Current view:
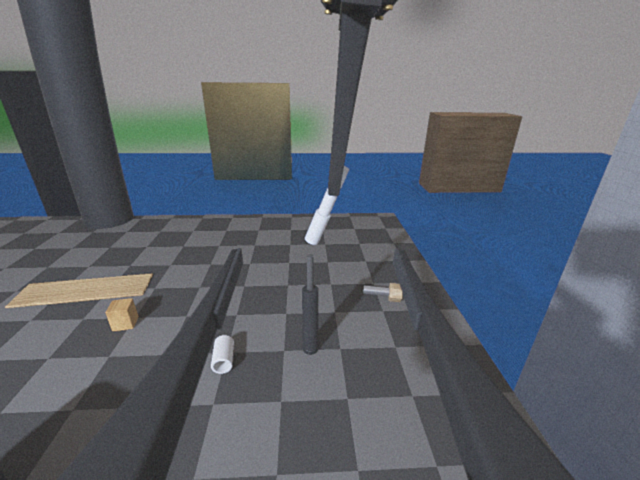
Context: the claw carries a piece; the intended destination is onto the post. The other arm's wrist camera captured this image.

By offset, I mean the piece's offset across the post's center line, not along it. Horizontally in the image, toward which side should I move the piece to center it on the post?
The left.
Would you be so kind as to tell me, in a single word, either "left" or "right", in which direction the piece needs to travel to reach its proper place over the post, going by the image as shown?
left
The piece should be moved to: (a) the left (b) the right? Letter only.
a
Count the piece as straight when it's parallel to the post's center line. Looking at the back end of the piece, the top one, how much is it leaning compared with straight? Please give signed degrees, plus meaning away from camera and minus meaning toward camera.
-7°
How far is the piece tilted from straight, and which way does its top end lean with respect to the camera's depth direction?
7 degrees, top end toward the camera
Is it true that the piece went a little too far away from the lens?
Yes
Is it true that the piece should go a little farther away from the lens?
No
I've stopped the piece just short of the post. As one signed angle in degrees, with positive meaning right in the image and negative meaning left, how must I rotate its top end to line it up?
-20°
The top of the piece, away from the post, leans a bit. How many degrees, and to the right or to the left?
20° to the right
